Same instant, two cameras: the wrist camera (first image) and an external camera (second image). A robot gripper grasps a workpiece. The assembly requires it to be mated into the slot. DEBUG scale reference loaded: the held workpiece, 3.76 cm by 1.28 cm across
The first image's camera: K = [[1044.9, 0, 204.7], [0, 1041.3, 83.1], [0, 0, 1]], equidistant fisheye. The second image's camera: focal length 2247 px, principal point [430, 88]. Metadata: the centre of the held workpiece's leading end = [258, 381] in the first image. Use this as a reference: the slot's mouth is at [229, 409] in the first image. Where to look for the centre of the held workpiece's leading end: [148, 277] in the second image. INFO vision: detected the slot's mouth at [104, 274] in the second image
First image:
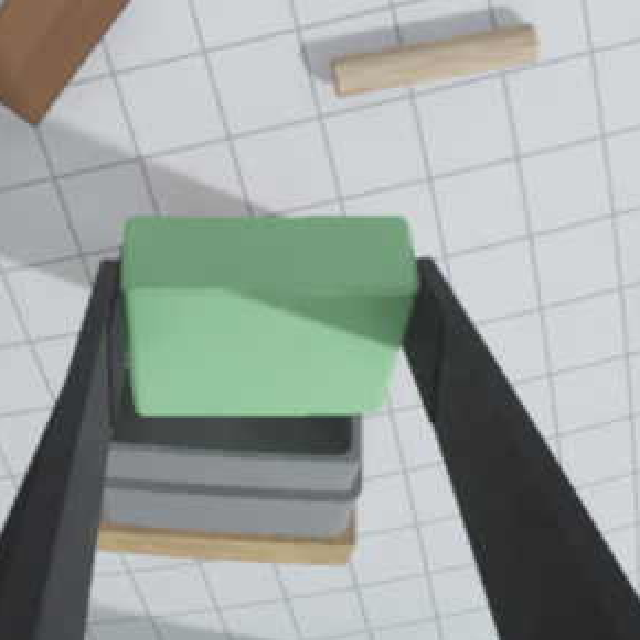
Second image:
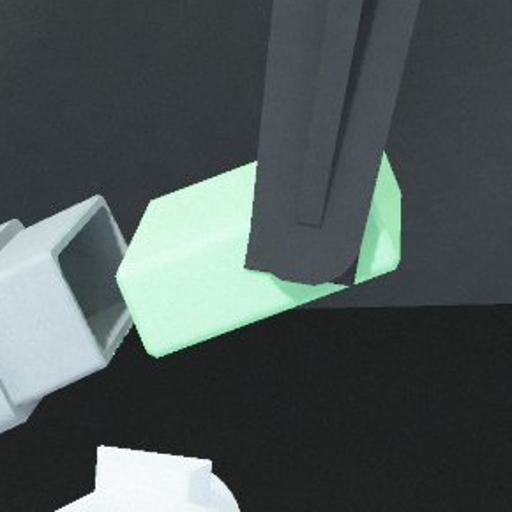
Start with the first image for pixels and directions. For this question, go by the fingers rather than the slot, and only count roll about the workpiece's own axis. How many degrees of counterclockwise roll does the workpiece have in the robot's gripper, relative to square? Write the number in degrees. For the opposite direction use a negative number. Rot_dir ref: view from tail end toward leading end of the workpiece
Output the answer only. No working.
0
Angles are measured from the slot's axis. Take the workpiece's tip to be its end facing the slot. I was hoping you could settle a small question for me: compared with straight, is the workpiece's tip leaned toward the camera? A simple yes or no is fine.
Yes
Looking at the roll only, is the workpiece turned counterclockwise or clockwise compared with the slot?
Counterclockwise
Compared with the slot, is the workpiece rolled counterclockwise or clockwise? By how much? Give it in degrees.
Counterclockwise, 4°
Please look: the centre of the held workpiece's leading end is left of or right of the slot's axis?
Right
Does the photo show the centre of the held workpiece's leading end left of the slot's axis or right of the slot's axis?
Right
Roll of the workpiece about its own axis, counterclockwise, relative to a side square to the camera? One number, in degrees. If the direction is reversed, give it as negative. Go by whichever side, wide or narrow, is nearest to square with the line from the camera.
+6
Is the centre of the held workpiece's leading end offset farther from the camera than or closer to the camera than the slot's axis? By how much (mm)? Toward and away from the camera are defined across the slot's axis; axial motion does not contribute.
Farther, 2 mm
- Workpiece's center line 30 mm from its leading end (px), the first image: [268, 271]
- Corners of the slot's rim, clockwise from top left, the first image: [112, 361], [352, 375], [352, 456], [101, 441]
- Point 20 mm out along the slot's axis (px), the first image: [232, 355]
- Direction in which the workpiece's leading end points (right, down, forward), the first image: [0.00, 0.71, 0.71]
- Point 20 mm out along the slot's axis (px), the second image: [234, 212]
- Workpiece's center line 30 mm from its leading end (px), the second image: [355, 199]
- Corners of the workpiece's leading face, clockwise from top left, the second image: [148, 206], [177, 277], [148, 355], [115, 277]
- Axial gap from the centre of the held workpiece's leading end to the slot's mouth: 6 mm
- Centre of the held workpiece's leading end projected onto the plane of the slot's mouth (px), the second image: [107, 296]
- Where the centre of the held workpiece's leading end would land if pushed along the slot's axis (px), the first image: [256, 397]
